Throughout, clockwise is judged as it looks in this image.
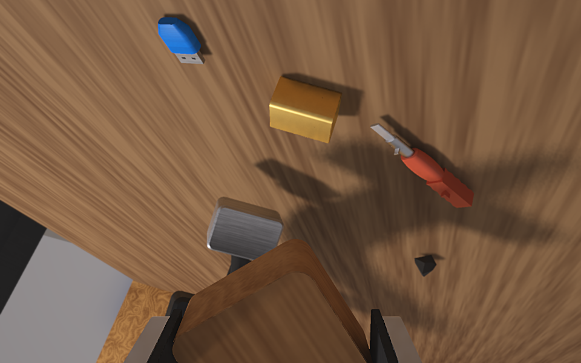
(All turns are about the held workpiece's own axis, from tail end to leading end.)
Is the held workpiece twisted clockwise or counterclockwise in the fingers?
Counterclockwise

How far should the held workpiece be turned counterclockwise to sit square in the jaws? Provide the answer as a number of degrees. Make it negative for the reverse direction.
-31.3
